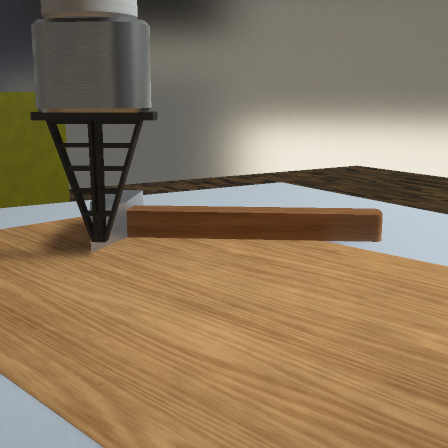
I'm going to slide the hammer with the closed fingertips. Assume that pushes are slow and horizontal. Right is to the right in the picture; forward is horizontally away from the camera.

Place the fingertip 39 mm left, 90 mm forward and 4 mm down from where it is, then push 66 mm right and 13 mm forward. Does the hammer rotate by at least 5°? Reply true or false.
true
